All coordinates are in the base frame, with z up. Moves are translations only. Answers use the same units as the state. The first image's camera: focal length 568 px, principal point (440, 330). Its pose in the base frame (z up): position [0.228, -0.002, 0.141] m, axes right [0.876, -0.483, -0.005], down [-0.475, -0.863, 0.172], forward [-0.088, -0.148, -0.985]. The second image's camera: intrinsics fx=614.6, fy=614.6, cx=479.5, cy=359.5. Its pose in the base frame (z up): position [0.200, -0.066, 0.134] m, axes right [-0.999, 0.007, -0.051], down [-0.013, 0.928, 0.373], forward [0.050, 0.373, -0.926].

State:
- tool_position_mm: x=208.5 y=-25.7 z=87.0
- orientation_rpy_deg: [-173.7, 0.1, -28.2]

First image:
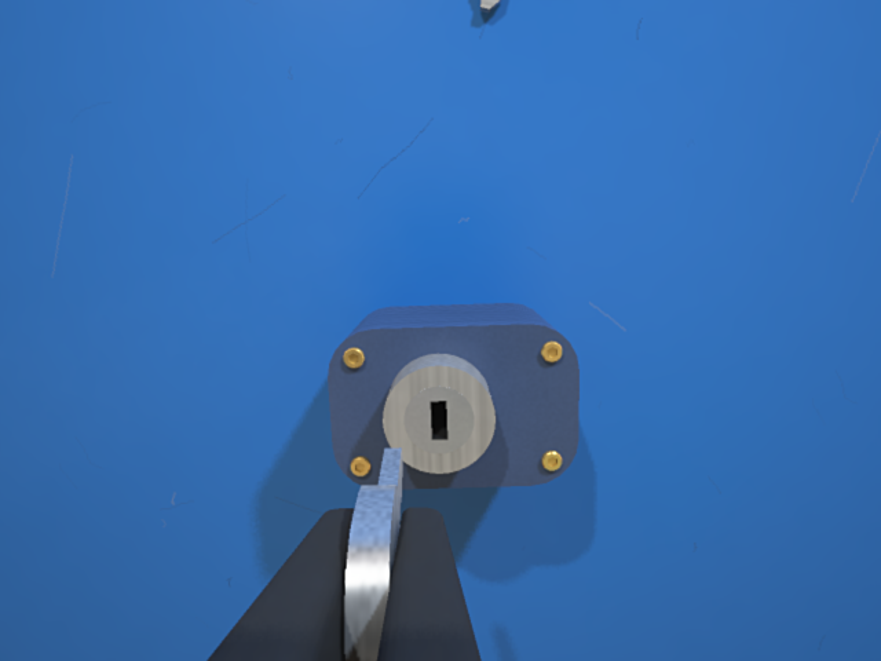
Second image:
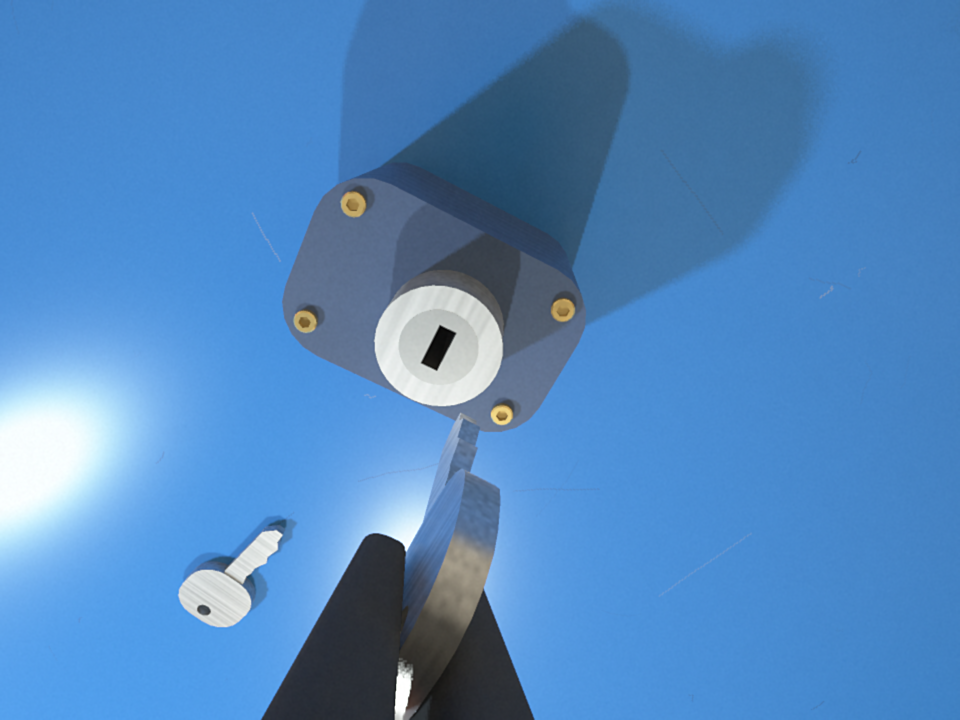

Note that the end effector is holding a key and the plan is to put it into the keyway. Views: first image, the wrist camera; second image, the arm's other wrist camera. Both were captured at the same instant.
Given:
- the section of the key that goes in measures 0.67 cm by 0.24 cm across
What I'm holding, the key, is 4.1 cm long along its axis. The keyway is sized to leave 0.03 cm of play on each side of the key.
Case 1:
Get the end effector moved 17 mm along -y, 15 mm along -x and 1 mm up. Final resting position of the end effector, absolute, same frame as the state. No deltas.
x=193.5 y=-42.7 z=88.0
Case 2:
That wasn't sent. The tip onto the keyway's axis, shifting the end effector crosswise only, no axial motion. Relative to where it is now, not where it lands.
x=5.6 y=-3.2 z=0.0
